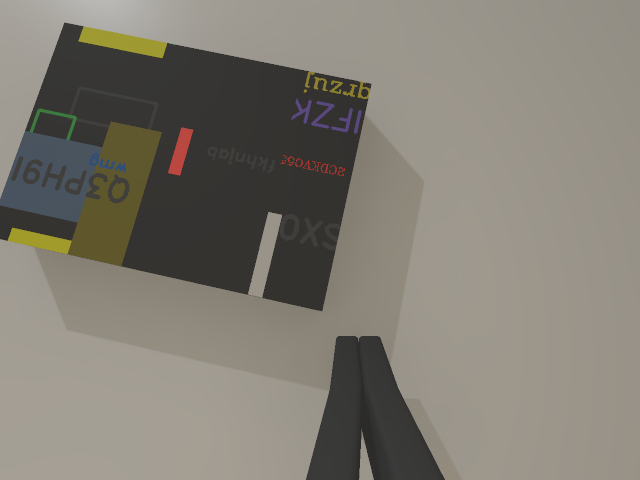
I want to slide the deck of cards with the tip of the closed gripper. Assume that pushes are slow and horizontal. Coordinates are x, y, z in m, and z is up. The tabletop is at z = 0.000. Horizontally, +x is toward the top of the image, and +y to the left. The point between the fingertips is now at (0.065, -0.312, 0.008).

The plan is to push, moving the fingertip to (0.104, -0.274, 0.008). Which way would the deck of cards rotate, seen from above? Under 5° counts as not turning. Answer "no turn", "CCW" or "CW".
no turn
